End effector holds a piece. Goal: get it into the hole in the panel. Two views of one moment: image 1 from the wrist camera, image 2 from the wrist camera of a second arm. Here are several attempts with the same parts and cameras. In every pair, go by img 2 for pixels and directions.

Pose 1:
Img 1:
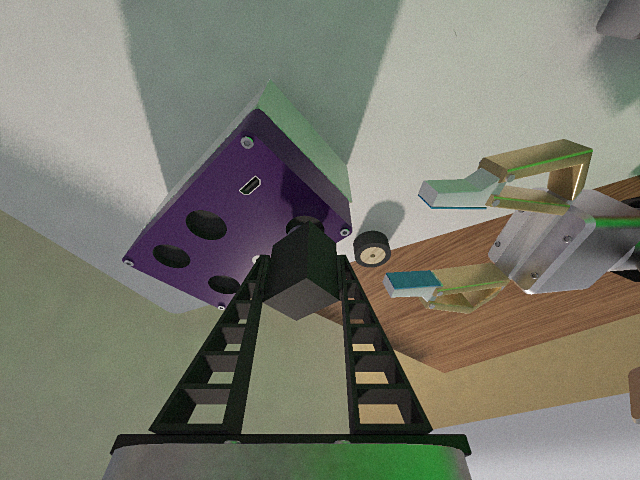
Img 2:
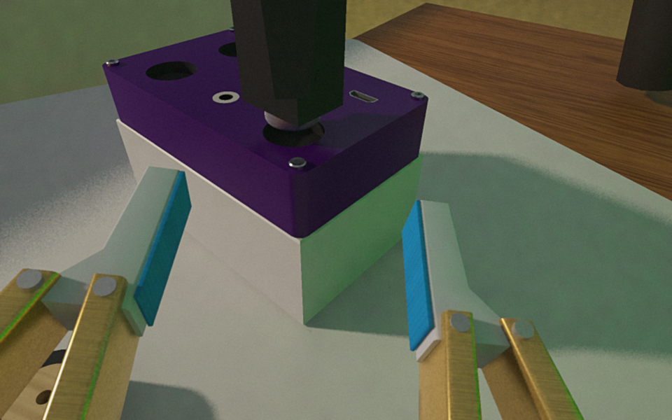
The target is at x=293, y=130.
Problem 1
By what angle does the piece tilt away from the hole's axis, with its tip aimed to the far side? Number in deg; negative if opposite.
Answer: 0.0

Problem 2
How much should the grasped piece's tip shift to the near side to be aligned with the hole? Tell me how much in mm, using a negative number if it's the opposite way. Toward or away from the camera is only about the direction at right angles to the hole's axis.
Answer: 0.0

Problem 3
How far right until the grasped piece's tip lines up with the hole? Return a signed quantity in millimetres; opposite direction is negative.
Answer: 0.0

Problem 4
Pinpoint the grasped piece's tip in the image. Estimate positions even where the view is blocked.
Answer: x=293, y=117

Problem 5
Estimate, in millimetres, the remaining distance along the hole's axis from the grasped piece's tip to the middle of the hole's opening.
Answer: 6.2 mm

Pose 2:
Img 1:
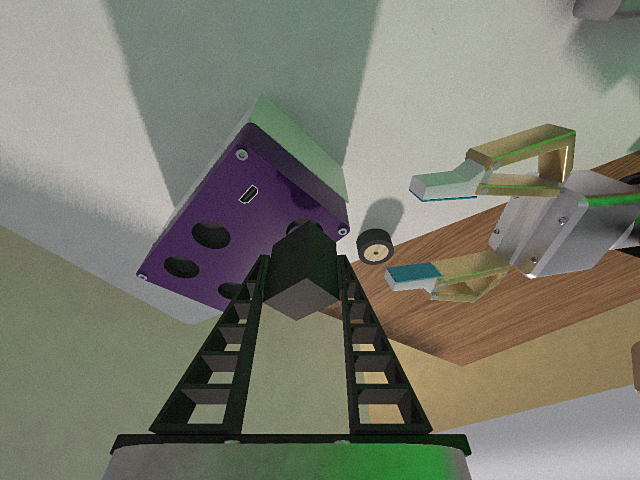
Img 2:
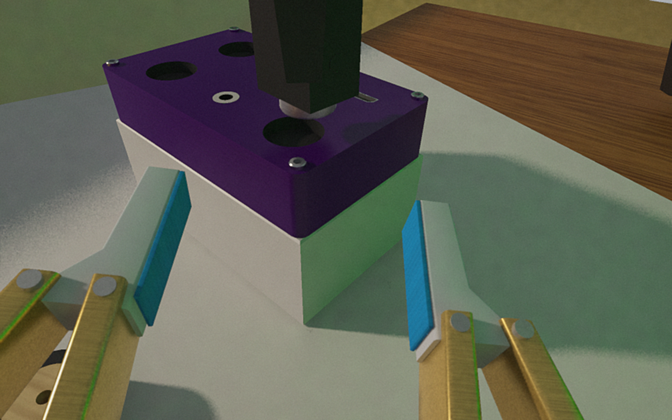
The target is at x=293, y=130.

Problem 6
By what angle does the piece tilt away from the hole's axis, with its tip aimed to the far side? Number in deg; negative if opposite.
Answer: -1.7

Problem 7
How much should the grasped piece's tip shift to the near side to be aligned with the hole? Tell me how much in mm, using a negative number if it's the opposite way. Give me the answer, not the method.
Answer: -0.6

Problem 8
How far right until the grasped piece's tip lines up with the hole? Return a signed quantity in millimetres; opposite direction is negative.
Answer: -6.4

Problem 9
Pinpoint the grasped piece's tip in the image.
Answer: x=308, y=107

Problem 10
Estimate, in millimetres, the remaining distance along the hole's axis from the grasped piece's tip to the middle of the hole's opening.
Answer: 11.1 mm

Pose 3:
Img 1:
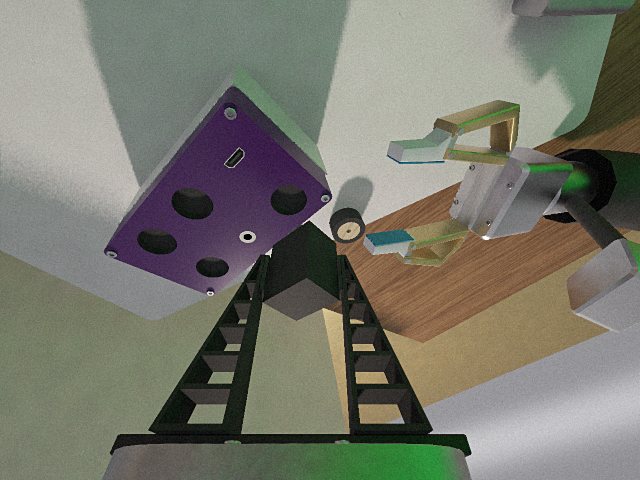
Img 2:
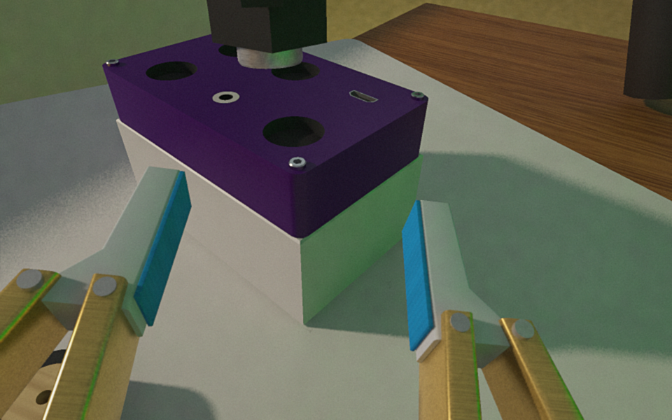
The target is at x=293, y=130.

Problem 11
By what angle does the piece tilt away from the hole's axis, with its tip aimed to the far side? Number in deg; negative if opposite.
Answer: -9.4

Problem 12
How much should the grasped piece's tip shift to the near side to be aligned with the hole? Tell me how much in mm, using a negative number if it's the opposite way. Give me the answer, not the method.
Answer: -7.5

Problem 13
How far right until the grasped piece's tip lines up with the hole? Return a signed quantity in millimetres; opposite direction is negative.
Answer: 7.3

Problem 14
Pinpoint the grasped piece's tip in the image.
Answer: x=270, y=62

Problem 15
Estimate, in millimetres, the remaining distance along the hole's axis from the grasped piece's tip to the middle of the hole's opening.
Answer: 32.7 mm

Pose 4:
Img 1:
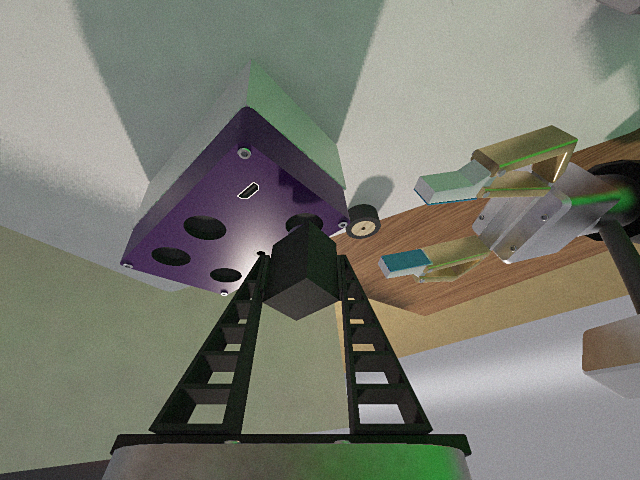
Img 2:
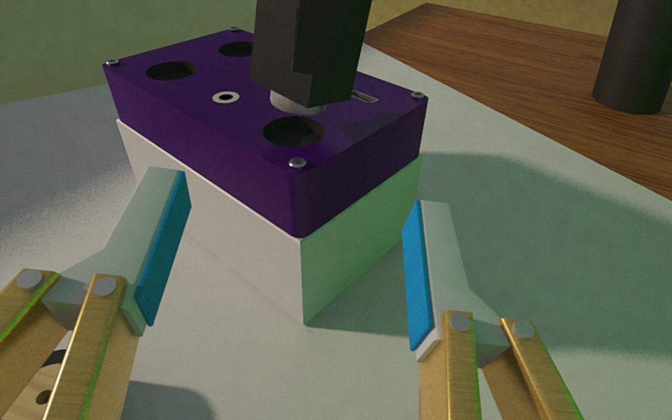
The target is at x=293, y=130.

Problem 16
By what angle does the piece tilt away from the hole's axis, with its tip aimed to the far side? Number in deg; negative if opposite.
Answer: -6.2

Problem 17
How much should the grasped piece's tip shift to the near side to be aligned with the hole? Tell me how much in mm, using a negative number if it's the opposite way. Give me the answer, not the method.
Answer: 0.5

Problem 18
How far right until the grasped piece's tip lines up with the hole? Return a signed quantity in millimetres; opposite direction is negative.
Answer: -2.2

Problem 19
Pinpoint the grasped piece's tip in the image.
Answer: x=298, y=105

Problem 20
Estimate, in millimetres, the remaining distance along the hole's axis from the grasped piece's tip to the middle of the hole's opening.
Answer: 11.5 mm

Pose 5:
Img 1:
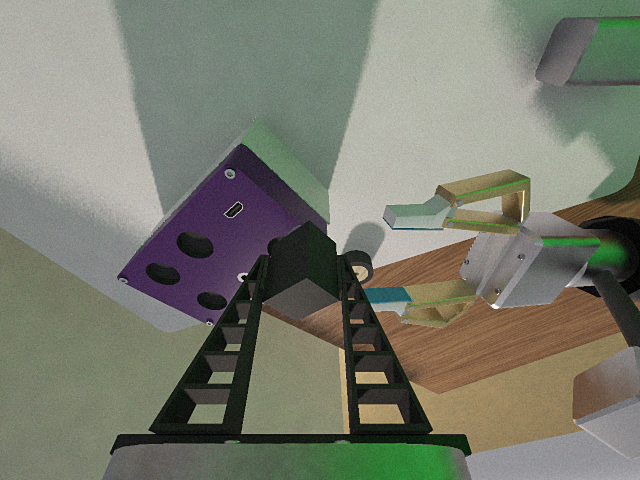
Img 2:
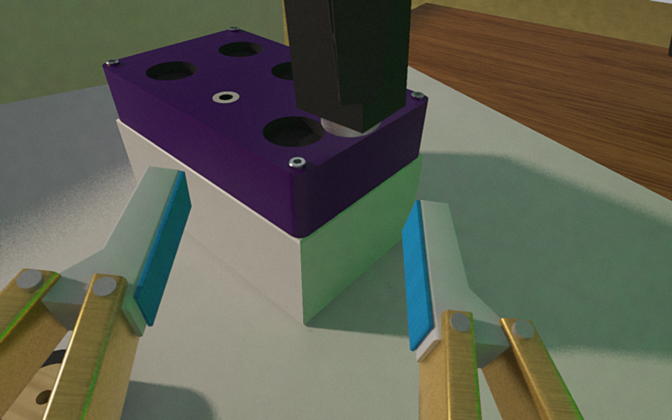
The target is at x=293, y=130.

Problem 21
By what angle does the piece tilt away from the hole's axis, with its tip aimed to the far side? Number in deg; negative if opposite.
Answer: 0.3

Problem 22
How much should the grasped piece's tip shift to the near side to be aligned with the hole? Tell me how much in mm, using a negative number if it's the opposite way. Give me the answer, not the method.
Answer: -13.9

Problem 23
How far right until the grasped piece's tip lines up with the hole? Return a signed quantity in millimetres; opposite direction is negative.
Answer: -23.3

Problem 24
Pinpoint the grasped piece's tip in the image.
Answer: x=351, y=122

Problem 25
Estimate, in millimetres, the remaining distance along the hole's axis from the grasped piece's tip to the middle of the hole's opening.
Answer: 11.6 mm
